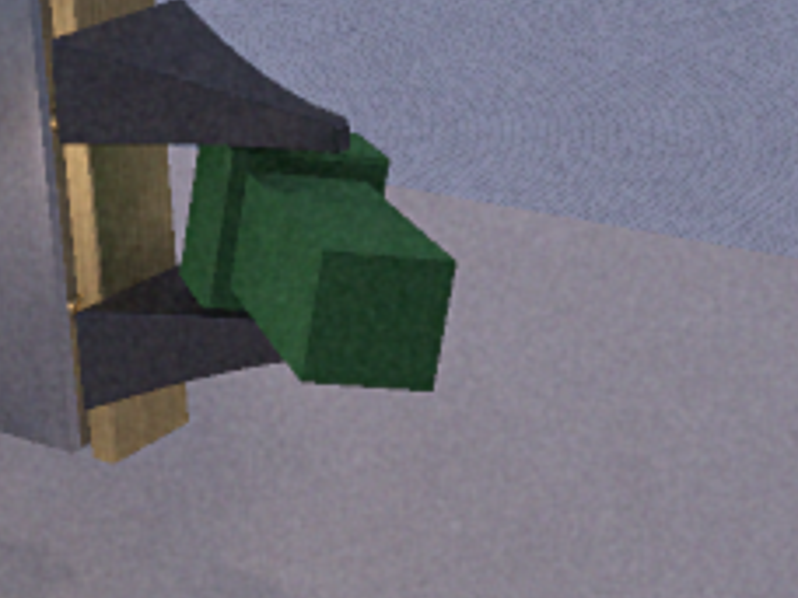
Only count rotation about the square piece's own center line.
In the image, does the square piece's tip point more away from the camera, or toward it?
Toward
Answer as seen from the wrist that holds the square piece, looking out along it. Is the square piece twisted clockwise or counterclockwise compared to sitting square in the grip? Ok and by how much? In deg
Counterclockwise, 13°
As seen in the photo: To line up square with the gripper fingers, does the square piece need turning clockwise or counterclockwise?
Counterclockwise
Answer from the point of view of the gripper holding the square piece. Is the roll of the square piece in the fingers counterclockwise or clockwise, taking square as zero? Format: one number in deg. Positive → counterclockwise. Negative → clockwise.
13
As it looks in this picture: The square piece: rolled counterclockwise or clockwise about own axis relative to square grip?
Clockwise
